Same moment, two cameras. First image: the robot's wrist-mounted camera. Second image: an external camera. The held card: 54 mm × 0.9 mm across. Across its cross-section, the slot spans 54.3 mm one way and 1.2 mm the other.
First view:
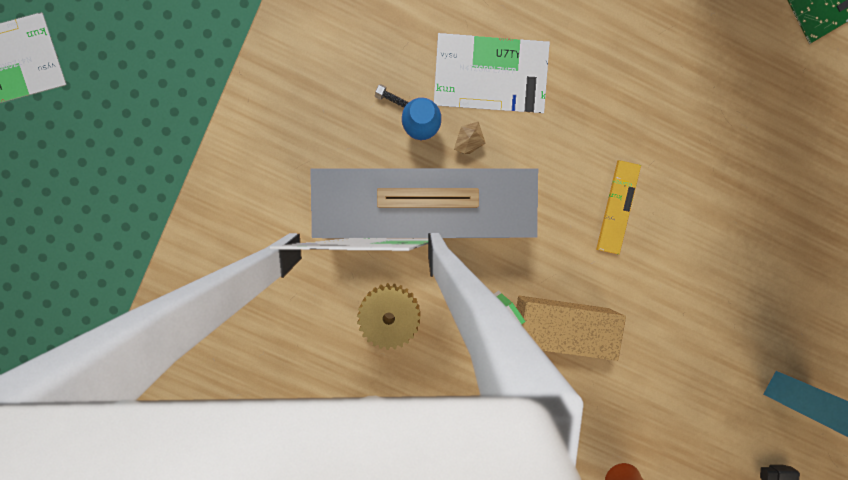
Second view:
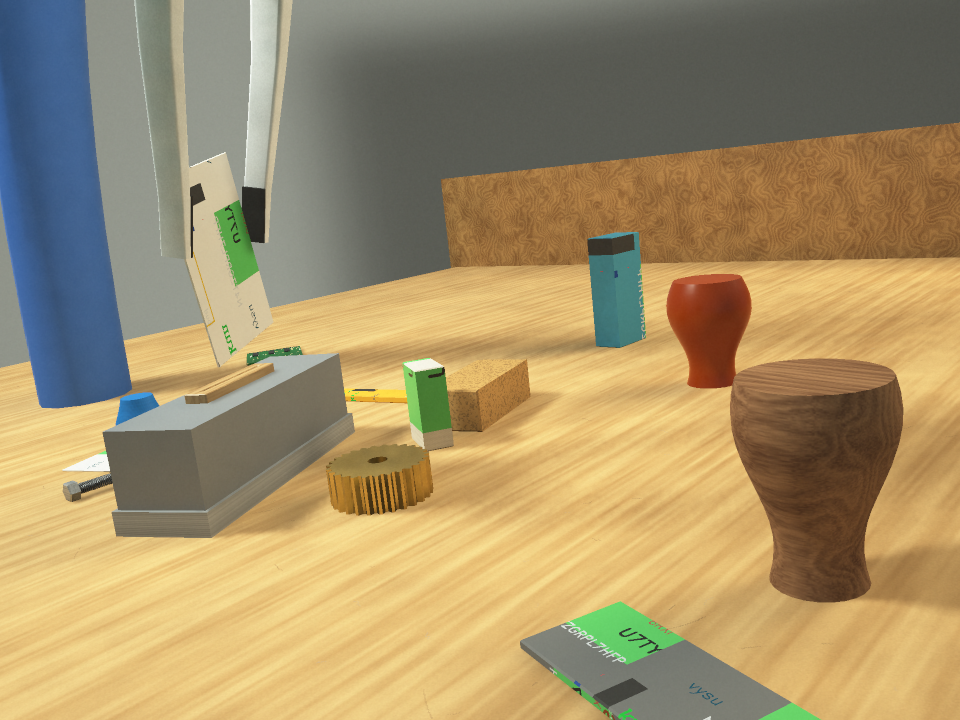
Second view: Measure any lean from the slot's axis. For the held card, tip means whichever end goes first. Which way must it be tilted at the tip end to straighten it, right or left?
left

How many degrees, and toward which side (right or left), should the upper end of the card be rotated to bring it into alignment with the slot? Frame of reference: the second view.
7° to the right

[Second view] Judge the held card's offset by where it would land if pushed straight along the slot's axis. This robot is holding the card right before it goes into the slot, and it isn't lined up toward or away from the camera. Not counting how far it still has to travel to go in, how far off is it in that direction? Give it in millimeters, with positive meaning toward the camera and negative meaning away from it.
+31 mm

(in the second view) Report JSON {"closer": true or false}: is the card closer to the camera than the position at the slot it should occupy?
{"closer": true}

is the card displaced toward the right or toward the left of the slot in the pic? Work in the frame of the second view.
toward the right

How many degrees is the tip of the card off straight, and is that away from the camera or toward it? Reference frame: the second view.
9°, away from the camera

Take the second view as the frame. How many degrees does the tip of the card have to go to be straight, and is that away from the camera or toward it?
9°, toward the camera
